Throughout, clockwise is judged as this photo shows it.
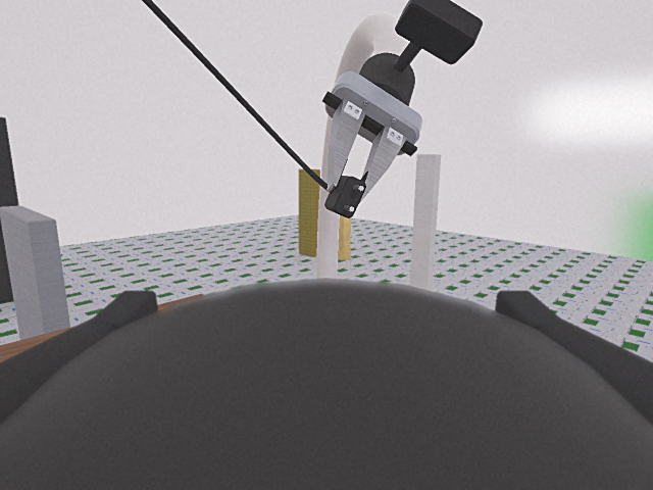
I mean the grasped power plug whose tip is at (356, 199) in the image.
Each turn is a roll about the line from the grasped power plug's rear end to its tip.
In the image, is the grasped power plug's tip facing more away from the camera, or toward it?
Toward
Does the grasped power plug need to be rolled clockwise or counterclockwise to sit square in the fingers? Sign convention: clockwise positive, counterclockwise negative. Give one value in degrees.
5
